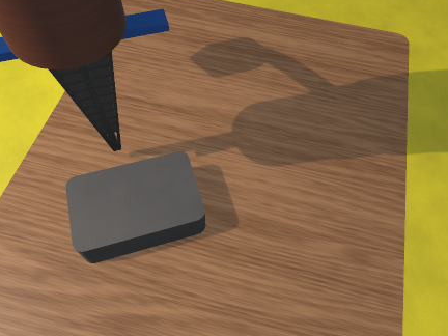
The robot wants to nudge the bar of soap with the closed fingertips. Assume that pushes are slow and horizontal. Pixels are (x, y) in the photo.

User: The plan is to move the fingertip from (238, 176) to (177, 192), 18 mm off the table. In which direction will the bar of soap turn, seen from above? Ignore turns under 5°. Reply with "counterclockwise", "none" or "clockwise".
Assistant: none
